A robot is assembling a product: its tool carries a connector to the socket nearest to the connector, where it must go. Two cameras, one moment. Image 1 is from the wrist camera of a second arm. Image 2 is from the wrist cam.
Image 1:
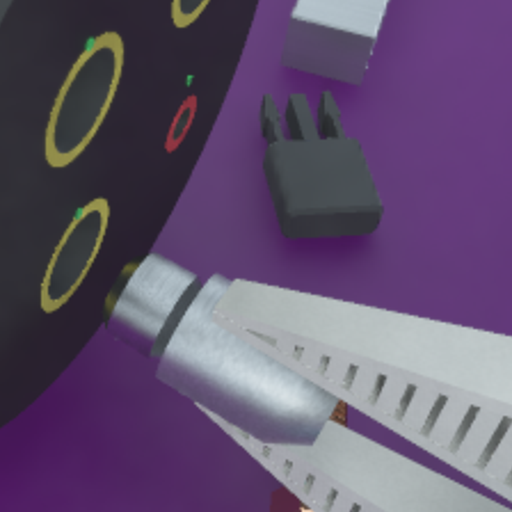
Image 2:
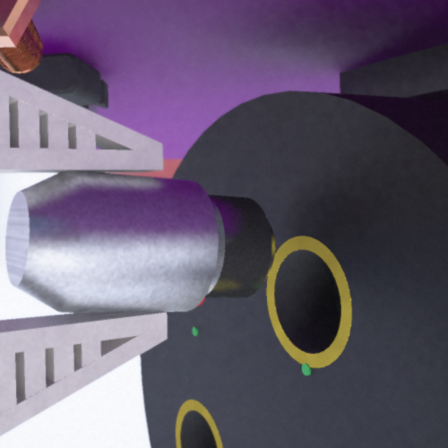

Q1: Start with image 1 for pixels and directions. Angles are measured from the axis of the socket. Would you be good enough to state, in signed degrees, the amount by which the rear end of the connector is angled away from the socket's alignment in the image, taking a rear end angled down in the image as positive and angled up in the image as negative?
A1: +3°

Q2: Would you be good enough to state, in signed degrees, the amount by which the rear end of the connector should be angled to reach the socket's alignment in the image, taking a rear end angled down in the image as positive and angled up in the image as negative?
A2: -3°

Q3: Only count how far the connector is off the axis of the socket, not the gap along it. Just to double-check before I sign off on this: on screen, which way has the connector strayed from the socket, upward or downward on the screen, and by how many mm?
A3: Downward, 1.2 mm

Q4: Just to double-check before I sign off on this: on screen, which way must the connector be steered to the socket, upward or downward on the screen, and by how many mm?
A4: Upward, 1.2 mm

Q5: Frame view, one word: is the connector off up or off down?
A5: down

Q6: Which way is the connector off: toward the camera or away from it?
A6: Away from the camera, 10.4 mm.

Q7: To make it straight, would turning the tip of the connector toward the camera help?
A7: No
